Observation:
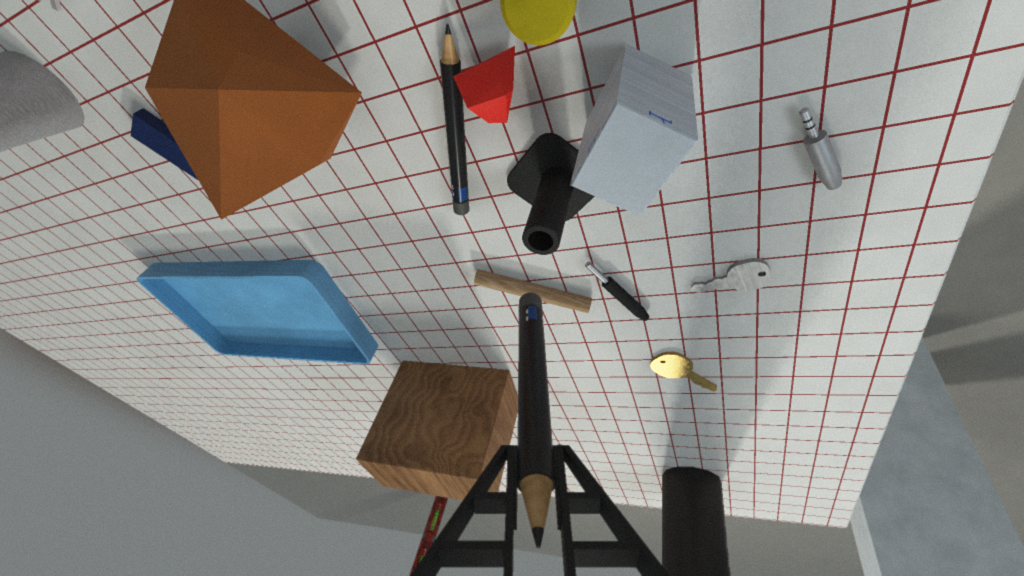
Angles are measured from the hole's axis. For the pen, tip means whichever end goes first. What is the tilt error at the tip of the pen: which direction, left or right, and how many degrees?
Left, 9°

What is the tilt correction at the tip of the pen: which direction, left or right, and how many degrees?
Right, 9°

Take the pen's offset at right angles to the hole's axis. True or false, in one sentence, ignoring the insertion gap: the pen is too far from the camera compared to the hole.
True, it is too far from the camera.

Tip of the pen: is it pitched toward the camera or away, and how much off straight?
Away, 19°

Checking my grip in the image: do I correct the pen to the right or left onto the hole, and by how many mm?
Left, 3 mm

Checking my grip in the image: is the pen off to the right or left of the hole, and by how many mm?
Right, 3 mm

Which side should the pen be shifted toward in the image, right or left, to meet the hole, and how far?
Left, 3 mm
